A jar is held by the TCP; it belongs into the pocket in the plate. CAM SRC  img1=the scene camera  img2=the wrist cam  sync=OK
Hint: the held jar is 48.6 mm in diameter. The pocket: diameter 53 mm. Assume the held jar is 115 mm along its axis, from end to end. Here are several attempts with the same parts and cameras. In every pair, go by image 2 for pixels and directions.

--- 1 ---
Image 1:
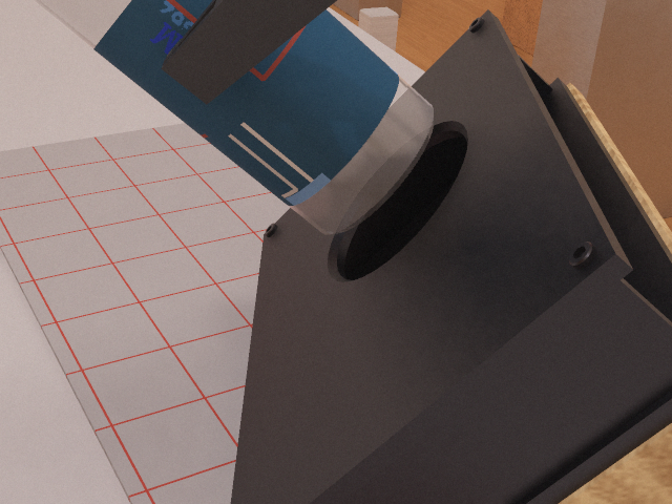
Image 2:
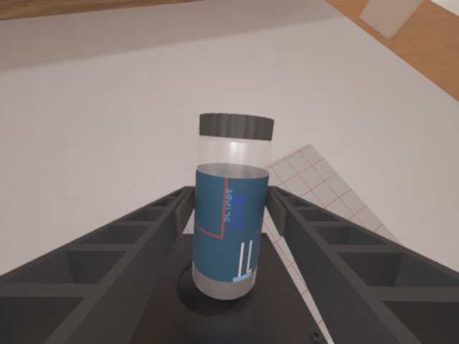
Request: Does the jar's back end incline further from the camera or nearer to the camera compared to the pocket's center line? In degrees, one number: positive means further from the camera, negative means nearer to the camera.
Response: 0
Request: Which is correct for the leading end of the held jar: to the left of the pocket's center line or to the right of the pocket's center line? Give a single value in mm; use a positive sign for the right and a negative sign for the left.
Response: +9
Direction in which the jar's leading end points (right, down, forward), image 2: [-0.07, 0.97, 0.23]

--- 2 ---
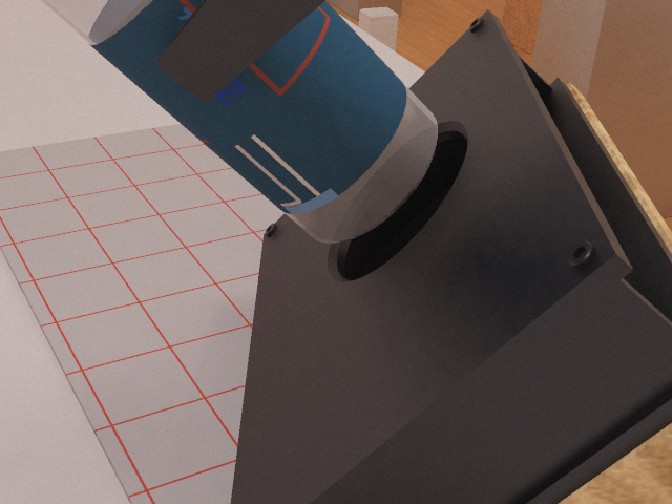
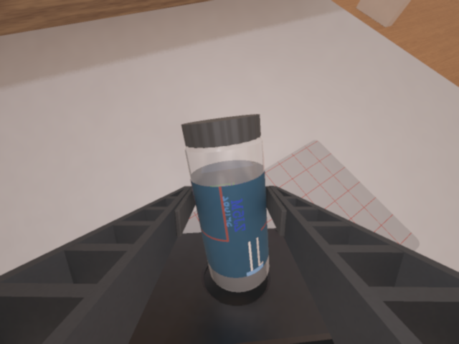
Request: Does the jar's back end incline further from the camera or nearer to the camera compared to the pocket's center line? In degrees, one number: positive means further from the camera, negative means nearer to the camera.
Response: -7
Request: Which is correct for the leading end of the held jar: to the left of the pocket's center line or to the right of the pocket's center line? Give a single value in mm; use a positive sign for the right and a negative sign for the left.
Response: +3
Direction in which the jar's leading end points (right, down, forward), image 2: [0.12, 0.93, 0.35]

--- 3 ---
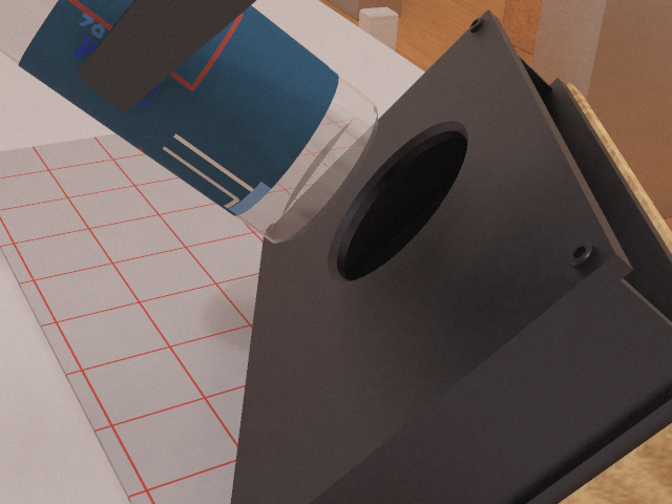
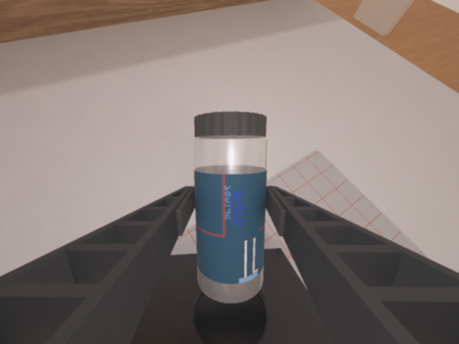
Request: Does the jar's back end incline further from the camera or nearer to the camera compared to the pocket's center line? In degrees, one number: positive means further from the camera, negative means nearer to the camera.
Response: +3
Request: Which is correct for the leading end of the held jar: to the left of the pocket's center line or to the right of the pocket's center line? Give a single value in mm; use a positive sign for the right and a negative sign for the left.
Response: 0
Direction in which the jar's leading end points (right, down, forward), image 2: [0.00, 0.99, 0.17]

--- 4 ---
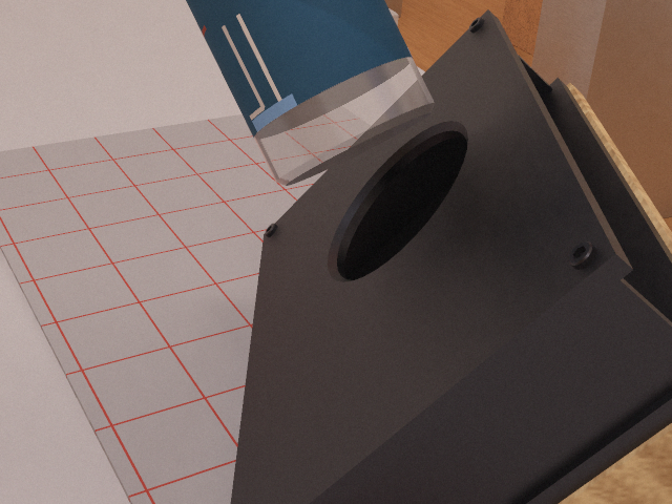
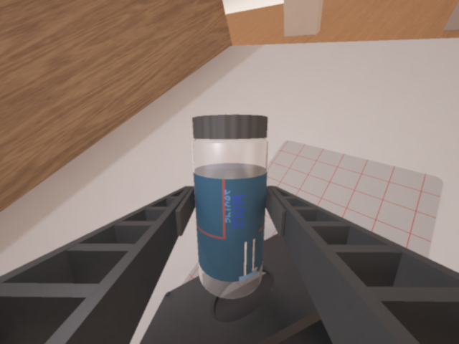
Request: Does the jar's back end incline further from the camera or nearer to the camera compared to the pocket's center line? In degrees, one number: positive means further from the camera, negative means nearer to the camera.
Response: -23
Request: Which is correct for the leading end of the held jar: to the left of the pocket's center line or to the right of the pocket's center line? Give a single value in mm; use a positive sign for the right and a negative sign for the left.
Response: -2
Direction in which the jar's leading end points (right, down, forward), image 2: [0.01, 0.97, 0.25]

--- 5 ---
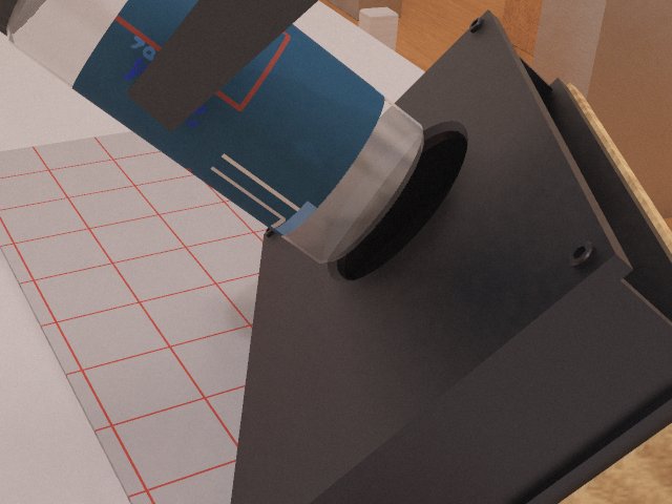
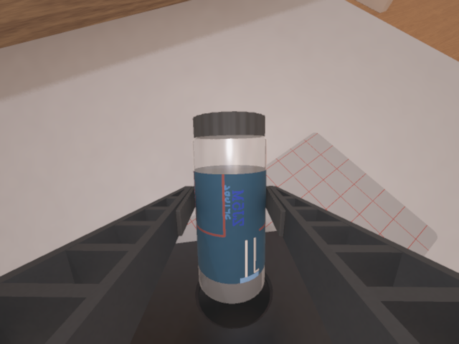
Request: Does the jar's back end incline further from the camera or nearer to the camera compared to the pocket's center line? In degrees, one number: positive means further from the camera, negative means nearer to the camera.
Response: +5
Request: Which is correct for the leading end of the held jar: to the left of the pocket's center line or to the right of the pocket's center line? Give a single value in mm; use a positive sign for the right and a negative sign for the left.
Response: -1
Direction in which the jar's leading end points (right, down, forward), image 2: [0.02, 0.99, 0.16]
